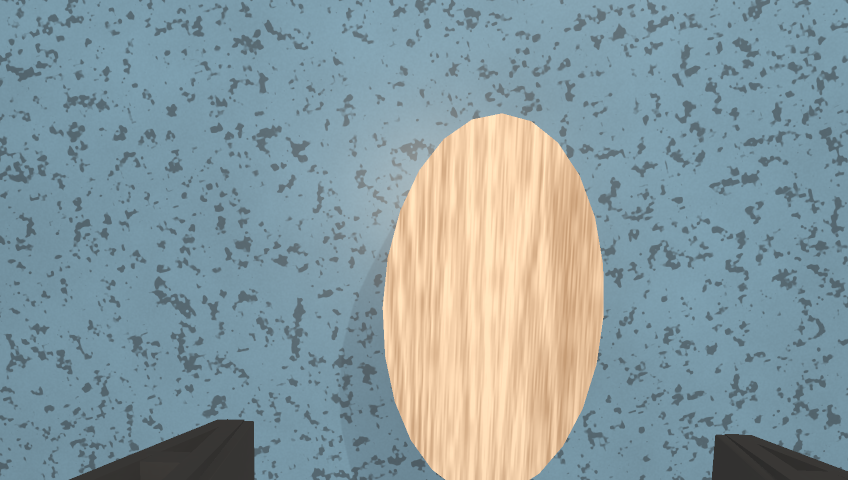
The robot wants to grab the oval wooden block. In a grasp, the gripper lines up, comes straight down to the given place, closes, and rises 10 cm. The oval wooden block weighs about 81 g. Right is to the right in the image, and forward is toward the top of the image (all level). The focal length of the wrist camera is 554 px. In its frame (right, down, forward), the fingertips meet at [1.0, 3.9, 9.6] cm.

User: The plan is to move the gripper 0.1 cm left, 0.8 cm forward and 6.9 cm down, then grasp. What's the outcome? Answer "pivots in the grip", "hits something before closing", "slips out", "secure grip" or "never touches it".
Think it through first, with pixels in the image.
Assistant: Open fingertips: [325, 317] and [592, 324]
Their height above the table: 1.3 cm
Way in: clear.
The fingers overlap it by 1.6 cm from their tips.
Width at the pads: 5.8 cm
Once gripped, the pads press on it about 5° from head-on.
Weight: about 81 g
Center of mass: [487, 300], 0.7 cm horizontally from the middle of where it's gripped
The pads can hold that.
Answer: secure grip
